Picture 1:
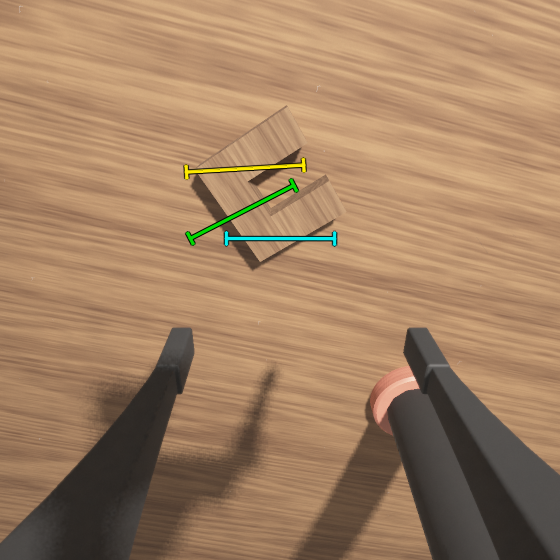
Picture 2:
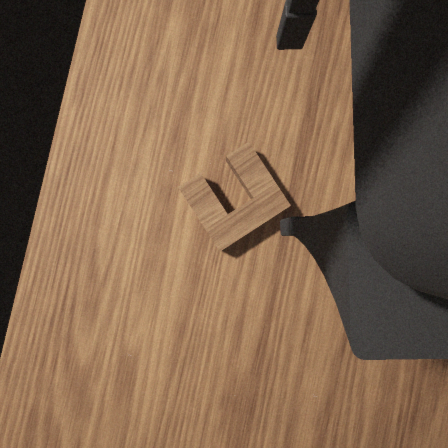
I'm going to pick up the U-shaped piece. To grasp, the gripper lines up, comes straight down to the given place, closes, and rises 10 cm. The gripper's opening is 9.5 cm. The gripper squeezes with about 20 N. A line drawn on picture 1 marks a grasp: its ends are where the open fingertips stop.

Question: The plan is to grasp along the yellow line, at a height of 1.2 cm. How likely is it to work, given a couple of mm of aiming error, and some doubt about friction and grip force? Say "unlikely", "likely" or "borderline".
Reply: likely
